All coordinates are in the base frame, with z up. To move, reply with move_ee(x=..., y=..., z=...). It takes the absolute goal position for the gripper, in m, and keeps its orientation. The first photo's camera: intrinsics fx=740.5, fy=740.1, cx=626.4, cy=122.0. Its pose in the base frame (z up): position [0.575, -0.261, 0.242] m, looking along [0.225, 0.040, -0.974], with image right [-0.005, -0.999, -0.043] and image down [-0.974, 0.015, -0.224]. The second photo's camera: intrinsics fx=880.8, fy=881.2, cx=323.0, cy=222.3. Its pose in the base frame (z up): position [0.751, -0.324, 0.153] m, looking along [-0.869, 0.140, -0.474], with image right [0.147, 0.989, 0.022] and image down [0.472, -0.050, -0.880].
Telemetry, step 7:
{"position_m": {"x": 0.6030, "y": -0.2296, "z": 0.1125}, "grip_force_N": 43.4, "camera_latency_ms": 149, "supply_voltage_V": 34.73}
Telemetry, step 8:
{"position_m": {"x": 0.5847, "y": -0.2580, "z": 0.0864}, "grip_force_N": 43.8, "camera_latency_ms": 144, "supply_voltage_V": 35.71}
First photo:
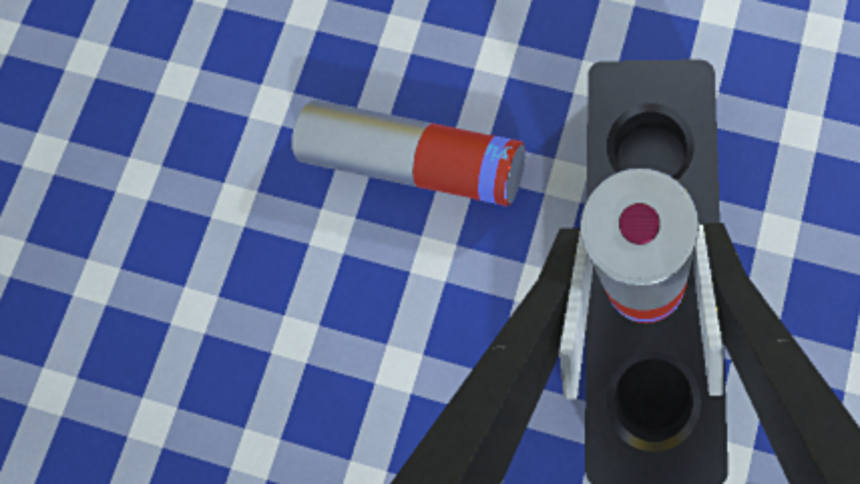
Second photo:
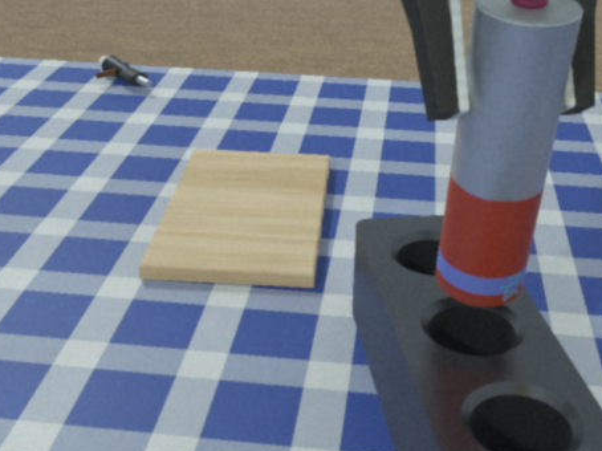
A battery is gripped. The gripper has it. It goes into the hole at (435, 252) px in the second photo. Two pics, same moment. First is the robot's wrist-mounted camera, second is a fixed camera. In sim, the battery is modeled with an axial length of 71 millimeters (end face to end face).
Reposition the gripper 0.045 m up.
move_ee(x=0.5847, y=-0.2580, z=0.1314)

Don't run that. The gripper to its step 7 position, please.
move_ee(x=0.6030, y=-0.2296, z=0.1125)

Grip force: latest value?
43.8 N

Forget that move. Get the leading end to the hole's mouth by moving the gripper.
move_ee(x=0.5536, y=-0.2596, z=0.0760)
